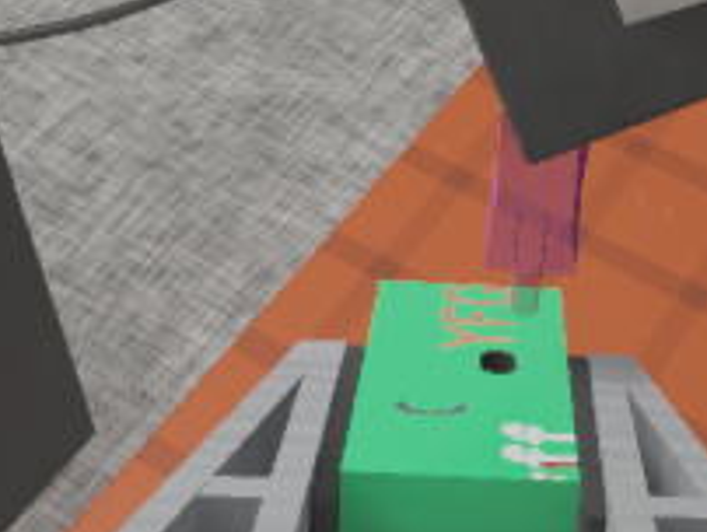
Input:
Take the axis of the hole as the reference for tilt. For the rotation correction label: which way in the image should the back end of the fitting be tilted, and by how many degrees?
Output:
Left, 3°
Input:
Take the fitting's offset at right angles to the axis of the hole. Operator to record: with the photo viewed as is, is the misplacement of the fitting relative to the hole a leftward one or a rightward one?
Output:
Rightward
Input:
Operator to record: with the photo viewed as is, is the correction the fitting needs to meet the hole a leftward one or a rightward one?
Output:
Leftward
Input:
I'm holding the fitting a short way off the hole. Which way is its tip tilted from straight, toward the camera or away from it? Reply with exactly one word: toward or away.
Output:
away
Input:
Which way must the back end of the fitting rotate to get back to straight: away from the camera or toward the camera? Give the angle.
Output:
Away from the camera, 6°
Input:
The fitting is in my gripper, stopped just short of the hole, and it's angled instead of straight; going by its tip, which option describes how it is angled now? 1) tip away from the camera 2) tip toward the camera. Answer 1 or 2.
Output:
1
